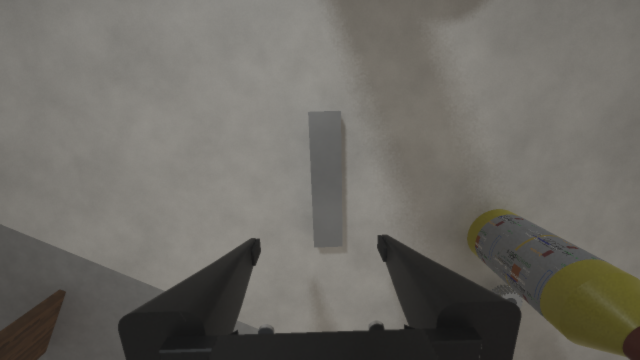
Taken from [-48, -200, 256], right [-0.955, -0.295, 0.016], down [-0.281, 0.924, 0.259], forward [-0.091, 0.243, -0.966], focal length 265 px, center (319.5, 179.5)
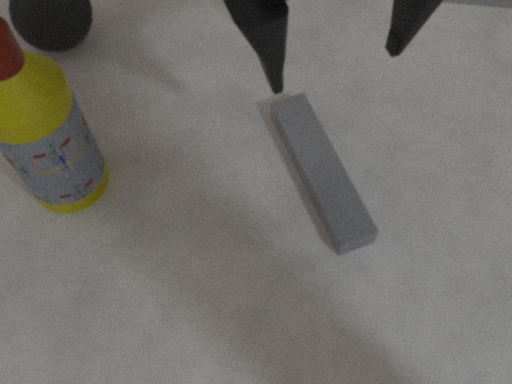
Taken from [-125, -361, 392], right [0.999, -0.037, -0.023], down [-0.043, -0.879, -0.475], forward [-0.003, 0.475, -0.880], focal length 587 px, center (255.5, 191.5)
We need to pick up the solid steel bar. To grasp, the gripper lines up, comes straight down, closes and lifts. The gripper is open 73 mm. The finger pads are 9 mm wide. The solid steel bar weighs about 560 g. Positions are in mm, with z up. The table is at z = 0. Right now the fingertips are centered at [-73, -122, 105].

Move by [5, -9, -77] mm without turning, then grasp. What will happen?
The fingers miss it, and close on air.

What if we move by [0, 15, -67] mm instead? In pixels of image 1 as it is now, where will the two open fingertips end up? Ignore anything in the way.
[271, 221] and [354, 219]

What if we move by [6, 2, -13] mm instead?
[254, 236] and [363, 233]

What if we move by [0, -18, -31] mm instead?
[275, 202] and [376, 199]

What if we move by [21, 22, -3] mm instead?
[221, 263] and [334, 259]

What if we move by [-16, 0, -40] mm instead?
[290, 224] and [384, 221]

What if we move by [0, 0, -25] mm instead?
[267, 227] and [369, 224]

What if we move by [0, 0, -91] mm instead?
[279, 197] and [355, 195]

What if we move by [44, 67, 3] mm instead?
[170, 318] and [281, 314]
